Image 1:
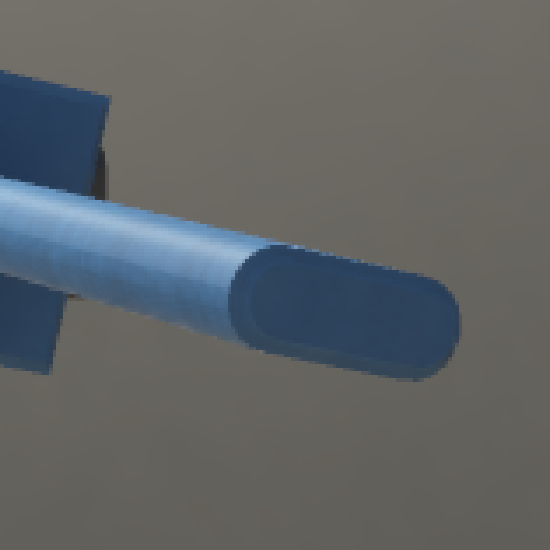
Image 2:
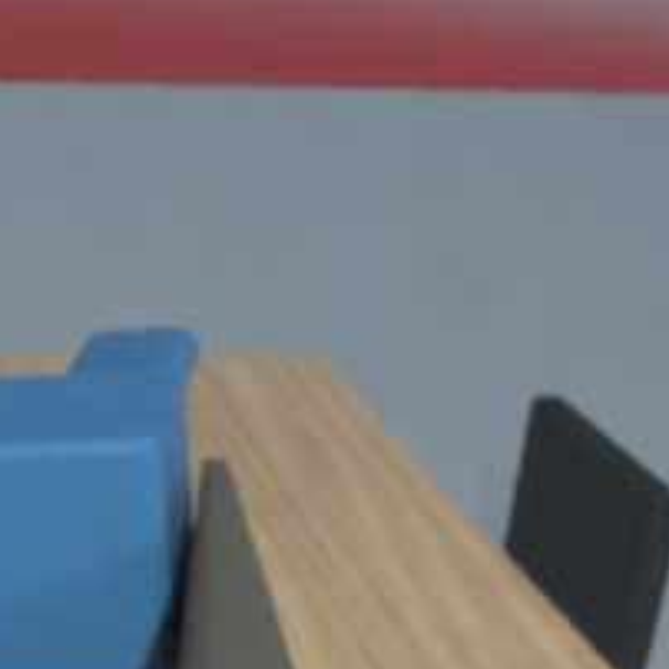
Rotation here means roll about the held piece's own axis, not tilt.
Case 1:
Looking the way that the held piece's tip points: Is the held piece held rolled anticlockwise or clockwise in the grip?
anticlockwise
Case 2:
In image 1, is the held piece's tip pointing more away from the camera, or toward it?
toward
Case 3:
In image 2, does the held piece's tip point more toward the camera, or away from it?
away
